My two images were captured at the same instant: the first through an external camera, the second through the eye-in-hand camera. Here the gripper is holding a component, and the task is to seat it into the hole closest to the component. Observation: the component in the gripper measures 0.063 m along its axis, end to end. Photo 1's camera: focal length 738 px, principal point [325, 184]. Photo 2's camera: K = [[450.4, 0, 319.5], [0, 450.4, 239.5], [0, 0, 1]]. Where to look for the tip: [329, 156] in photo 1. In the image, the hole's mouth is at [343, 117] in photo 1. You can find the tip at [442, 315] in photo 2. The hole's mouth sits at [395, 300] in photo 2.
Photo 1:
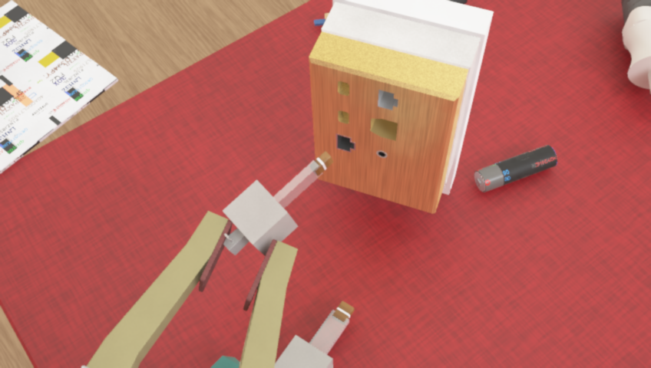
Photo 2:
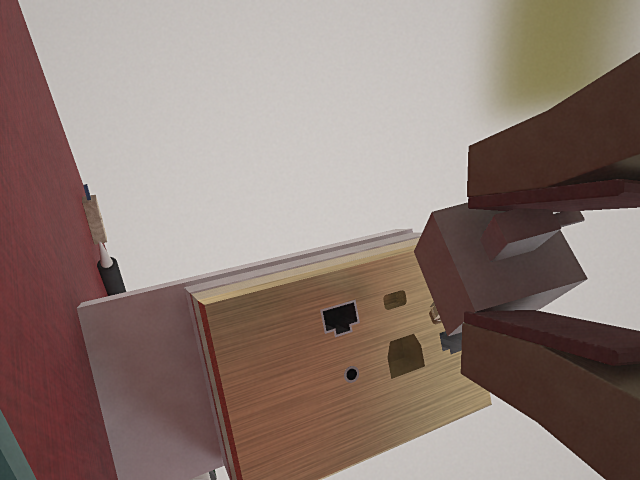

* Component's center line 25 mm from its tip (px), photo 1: [290, 192]
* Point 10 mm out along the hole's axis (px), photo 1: [336, 133]
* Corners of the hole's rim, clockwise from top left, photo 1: [338, 109], [349, 112], [348, 124], [338, 121]
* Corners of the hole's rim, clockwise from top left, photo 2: [382, 295], [404, 289], [407, 304], [385, 310]
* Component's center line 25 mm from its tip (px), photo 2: [466, 289]
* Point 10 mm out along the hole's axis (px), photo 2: [410, 303]
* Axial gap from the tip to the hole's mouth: 24.8 mm
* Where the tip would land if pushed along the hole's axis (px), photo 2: [399, 304]
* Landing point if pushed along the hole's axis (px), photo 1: [347, 116]
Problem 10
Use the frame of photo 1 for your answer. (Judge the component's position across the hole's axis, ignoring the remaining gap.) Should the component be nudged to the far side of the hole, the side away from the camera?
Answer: Yes
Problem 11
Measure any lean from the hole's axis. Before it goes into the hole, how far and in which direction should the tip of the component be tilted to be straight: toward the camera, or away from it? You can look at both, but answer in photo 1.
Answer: 23° away from the camera
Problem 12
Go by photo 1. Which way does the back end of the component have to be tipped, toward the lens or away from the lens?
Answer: Toward the lens
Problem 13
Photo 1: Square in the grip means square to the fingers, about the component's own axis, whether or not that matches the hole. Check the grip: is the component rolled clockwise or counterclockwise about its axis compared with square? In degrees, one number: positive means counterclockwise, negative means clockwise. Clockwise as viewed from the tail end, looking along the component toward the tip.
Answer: 18
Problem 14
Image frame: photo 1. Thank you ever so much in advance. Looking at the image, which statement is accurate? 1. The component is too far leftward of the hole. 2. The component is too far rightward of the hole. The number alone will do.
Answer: 2
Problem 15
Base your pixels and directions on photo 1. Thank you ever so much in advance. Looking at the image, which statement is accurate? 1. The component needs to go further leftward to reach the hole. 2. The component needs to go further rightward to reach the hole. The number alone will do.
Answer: 1
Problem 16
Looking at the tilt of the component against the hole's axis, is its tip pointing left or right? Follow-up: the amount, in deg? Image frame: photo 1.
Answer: 24° right
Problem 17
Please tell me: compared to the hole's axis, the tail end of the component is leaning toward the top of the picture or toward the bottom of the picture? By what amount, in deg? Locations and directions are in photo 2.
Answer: 18° up
